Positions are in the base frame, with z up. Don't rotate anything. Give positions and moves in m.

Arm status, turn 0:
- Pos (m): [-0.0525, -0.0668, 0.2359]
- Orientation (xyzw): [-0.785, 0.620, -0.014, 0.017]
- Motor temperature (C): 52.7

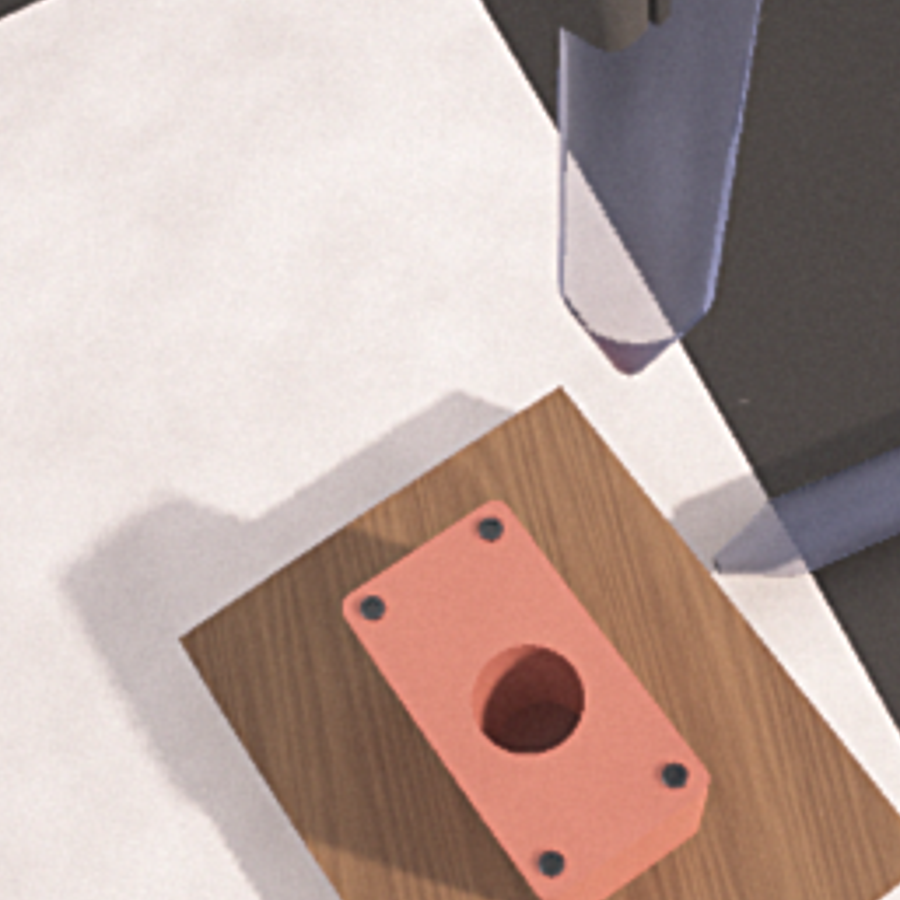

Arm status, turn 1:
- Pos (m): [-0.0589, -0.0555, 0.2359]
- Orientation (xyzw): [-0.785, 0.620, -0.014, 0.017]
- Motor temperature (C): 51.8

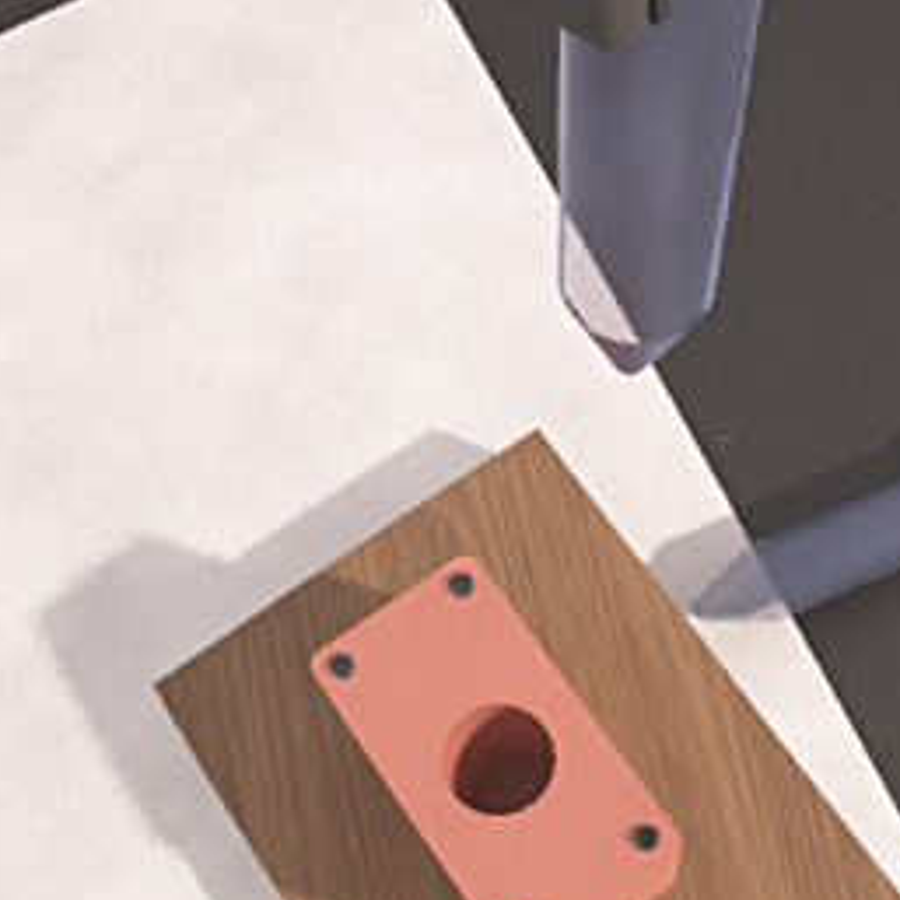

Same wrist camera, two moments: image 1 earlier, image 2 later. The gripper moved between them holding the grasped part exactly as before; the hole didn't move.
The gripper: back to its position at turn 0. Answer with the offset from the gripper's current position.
[0.0064, -0.0113, 0.0000]
